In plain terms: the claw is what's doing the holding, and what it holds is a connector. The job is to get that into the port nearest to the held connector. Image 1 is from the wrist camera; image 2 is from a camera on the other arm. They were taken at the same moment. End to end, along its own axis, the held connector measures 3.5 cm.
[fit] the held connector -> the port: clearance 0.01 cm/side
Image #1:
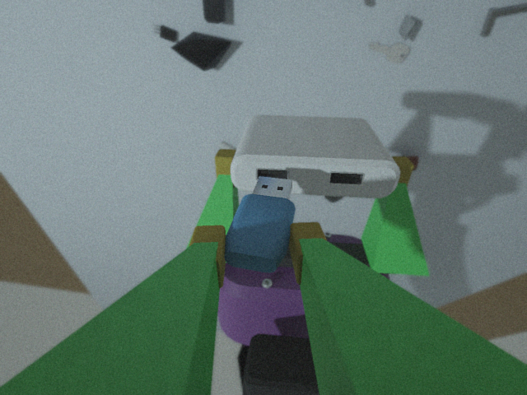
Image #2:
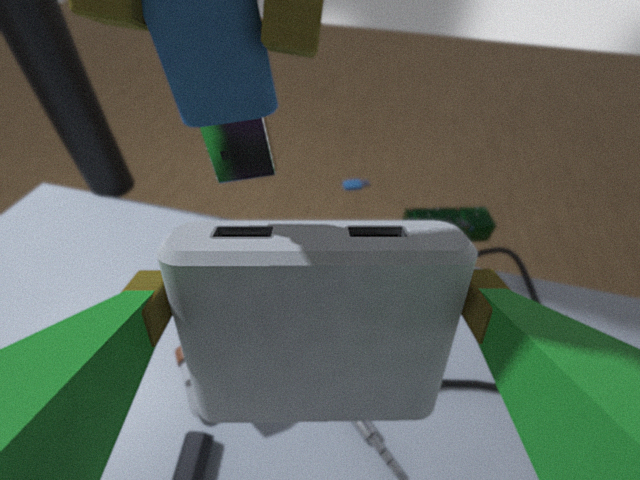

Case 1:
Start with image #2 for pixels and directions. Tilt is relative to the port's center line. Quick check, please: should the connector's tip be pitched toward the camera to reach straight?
Yes
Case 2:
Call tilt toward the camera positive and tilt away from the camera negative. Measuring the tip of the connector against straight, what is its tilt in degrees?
-5°
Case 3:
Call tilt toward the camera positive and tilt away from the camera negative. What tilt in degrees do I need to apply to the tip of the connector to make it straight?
+5°
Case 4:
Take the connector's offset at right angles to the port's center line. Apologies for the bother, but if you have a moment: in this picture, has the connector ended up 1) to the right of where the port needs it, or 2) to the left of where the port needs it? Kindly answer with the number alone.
1
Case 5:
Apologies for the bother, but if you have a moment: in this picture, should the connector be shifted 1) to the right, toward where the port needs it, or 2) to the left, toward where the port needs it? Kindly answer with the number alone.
2
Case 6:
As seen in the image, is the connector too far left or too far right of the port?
Too far right
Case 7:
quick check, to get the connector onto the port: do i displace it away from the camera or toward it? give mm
toward the camera, 3 mm
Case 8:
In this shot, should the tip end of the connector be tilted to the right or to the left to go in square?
It should be tilted to the left.
